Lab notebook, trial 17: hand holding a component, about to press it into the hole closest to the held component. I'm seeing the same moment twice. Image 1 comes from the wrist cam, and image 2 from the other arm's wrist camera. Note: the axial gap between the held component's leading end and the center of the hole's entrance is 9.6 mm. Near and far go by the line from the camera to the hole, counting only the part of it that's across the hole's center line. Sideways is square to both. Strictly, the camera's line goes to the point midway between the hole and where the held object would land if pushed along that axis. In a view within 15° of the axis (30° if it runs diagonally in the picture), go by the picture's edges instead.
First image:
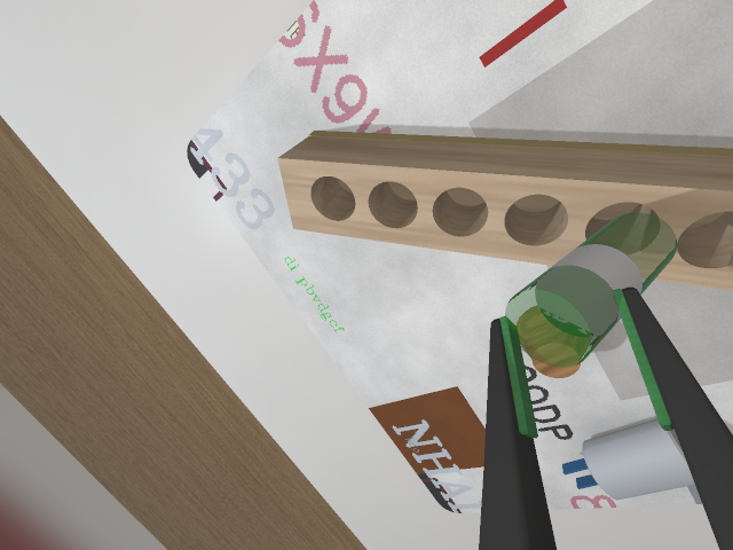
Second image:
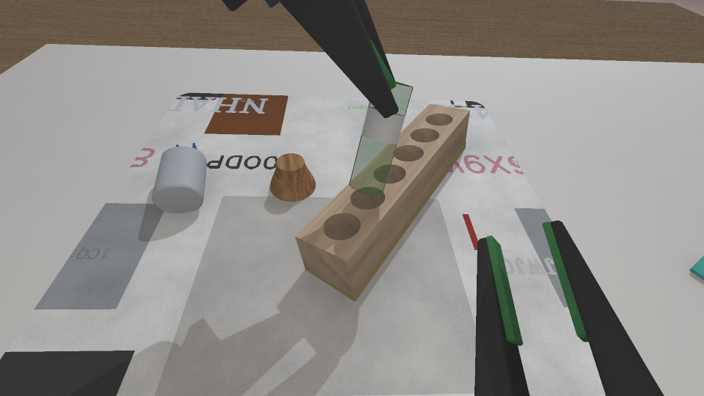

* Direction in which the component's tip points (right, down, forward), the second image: [-0.23, 0.92, 0.33]

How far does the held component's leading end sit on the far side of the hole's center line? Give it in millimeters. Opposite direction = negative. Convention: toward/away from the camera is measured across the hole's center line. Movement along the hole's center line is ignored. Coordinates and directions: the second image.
-3

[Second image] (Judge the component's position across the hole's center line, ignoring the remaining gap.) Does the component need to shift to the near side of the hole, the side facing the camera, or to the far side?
far
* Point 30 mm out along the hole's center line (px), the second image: [363, 158]
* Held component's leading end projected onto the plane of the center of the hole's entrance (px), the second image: [366, 201]
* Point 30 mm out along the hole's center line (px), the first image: [636, 280]

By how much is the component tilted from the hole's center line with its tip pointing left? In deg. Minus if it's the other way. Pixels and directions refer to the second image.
20
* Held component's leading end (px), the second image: [365, 189]

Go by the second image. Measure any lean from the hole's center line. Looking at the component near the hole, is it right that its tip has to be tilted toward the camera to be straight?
No
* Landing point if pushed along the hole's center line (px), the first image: [632, 228]
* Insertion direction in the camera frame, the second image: [0.11, 0.75, 0.65]
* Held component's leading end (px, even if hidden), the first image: [637, 242]
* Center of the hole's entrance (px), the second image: [367, 197]
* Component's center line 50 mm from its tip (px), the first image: [569, 305]
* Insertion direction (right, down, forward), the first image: [0.35, -0.60, 0.72]
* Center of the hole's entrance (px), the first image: [621, 230]
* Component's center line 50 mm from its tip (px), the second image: [387, 107]

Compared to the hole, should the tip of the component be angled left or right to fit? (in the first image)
Left.
